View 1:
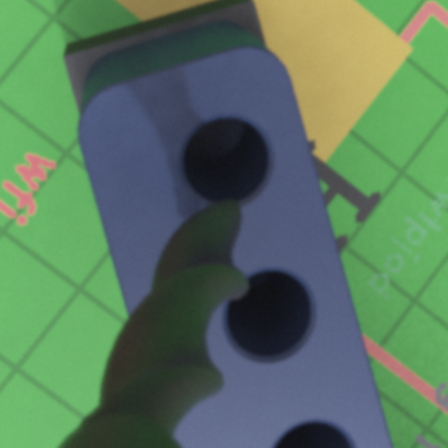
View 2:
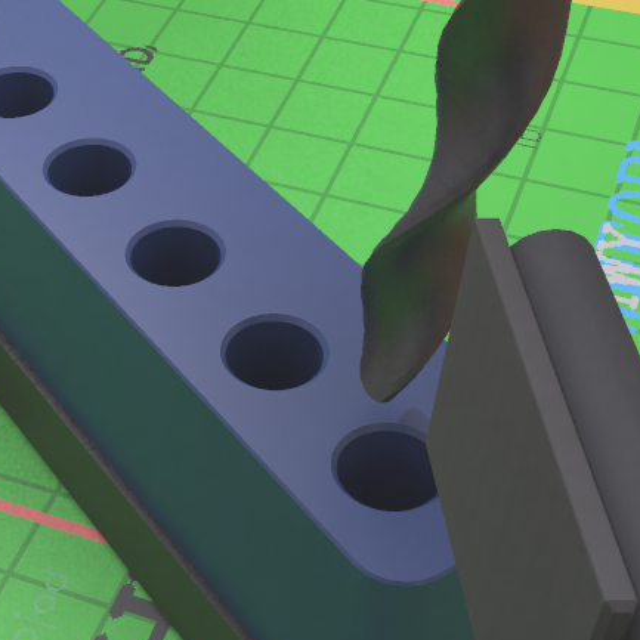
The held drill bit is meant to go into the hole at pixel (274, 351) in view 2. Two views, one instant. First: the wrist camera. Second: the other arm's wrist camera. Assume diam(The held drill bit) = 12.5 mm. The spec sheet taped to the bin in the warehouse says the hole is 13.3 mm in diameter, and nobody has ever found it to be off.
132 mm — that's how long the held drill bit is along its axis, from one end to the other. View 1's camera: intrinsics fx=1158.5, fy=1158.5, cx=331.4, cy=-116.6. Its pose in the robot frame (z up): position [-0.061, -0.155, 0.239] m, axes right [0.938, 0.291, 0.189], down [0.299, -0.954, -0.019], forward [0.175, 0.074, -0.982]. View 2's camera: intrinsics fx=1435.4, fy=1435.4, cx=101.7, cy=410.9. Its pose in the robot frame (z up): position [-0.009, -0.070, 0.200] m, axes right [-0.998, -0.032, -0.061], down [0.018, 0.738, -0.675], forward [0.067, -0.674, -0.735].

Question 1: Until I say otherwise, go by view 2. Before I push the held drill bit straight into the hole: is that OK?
Not yet. Swing the held drill bit's rear end 11 degrees left and 4 degrees towards the camera, pivoting on its leading end. Shift the held drill bit 14 mm left and 9 mm away from the camera. Then slide it straight in.
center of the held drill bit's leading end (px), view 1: (216, 238)
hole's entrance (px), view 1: (269, 315)
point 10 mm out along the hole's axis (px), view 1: (279, 339)
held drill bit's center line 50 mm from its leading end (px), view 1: (164, 375)
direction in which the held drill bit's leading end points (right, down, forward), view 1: [0.01, 0.02, 1.00]
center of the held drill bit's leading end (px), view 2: (381, 369)
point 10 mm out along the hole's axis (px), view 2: (276, 297)
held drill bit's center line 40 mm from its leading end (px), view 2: (481, 97)
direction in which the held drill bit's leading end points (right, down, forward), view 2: [-0.13, 0.70, 0.70]
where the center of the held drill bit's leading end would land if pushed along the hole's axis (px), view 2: (376, 409)
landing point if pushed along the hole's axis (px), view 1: (212, 224)
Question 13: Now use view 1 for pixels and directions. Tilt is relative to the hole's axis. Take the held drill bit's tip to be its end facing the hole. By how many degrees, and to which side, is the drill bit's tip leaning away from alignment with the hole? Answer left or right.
11 degrees, right
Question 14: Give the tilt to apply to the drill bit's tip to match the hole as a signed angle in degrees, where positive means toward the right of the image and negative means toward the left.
-11°
